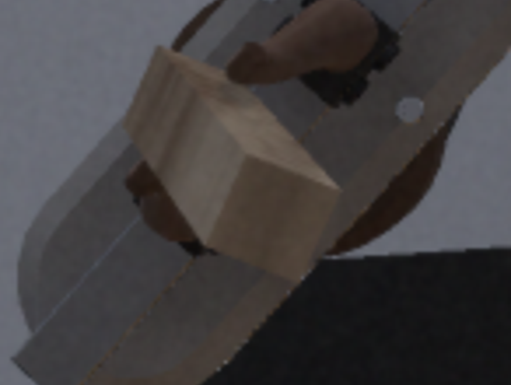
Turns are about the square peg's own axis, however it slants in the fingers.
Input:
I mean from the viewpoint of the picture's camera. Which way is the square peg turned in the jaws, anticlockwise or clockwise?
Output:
anticlockwise
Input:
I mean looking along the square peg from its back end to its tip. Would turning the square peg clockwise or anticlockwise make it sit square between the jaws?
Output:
anticlockwise
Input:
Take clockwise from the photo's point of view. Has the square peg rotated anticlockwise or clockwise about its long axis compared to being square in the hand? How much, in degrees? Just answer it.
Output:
anticlockwise, 17°
